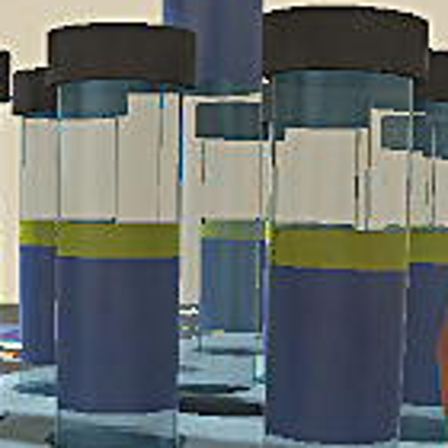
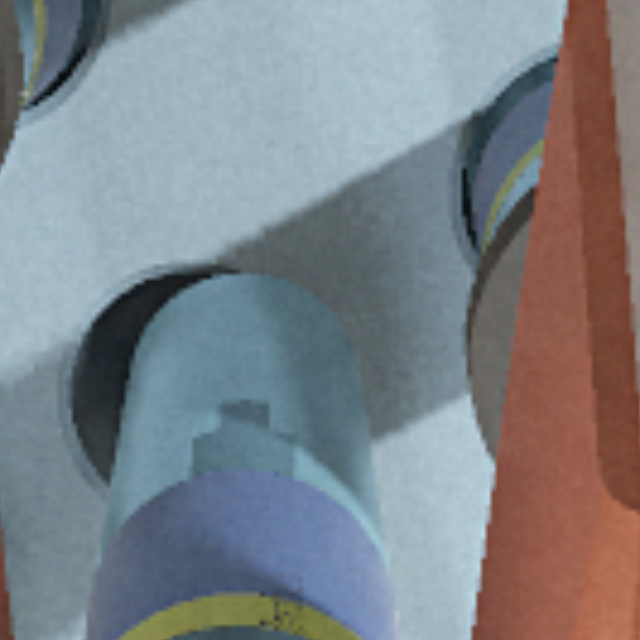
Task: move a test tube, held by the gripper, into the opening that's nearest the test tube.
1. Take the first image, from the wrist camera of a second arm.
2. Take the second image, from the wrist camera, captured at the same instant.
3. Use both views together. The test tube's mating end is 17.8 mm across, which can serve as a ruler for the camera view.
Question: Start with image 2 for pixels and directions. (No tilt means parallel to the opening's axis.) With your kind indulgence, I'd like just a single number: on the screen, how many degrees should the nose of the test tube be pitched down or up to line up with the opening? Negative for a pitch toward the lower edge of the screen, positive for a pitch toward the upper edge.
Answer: -2°
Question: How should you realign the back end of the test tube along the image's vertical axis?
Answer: Tilt it up
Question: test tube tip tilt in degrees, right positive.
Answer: -3
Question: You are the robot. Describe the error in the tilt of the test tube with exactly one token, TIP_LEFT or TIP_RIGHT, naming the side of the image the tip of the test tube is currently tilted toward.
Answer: TIP_LEFT
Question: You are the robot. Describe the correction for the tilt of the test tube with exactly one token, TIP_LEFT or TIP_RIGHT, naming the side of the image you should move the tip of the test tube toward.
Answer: TIP_RIGHT
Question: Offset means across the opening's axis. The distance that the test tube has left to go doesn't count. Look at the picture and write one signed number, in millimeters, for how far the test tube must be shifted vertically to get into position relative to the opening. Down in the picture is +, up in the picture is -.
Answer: +2 mm
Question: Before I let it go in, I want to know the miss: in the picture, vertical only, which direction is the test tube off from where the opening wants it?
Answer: Up
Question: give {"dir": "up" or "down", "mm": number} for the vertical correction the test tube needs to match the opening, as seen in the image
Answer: {"dir": "down", "mm": 2}
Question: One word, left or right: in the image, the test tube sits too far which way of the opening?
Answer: right
